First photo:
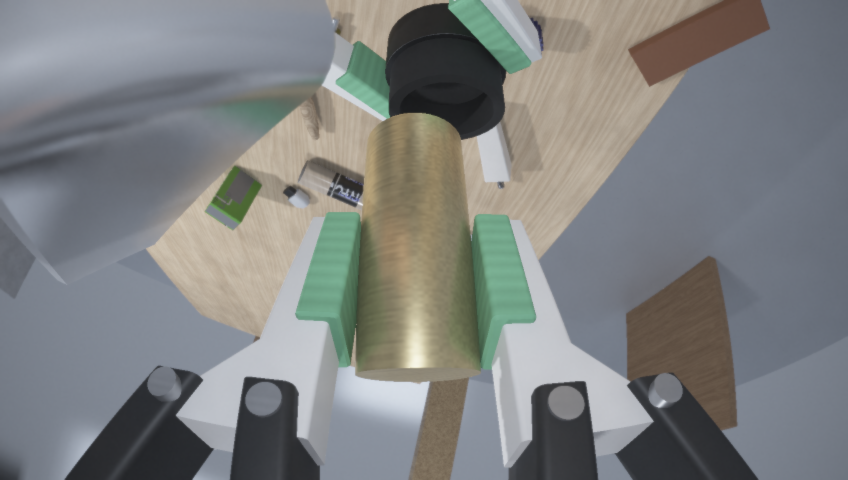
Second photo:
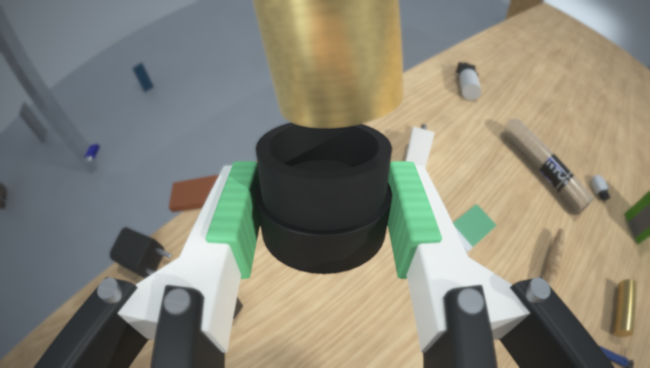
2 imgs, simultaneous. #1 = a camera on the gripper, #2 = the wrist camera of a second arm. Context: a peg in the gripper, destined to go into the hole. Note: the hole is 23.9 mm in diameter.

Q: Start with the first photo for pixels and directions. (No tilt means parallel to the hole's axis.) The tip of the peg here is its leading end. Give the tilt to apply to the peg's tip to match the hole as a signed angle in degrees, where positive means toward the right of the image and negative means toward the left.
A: +2°
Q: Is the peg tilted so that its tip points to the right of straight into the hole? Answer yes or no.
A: no
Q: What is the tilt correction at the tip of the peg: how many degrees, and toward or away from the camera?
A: 11° toward the camera
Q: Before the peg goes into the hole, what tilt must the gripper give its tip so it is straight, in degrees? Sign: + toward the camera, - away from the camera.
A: +11°
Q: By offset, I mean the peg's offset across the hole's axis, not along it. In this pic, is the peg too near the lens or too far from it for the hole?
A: Too near
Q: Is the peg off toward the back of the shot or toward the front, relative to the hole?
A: Toward the front
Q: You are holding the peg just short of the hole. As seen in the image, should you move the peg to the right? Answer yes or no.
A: Yes
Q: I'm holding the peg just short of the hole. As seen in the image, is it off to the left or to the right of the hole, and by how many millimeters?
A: To the left, 7.8 mm
